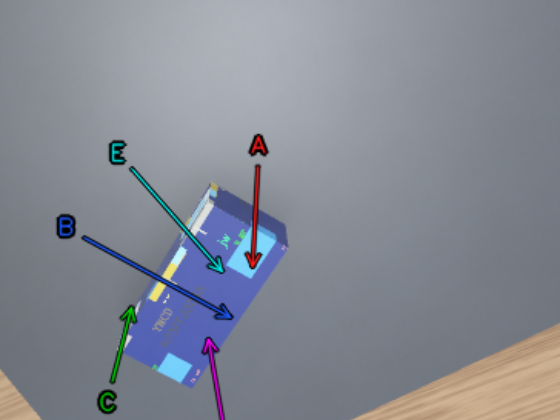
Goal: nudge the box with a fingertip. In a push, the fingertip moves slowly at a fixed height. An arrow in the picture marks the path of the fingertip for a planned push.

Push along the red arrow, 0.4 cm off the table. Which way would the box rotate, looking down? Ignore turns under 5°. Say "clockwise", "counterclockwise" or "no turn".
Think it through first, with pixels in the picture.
The push goes from [257, 166] to [252, 266].
In the picture, it goes mostly down.
The center of mass is at [201, 286]. Projected to the push's height, it's at [202, 277].
The push's line passes right of the center of mass.
Pushing down, right of the center of mass, turns it clockwise.
Answer: clockwise
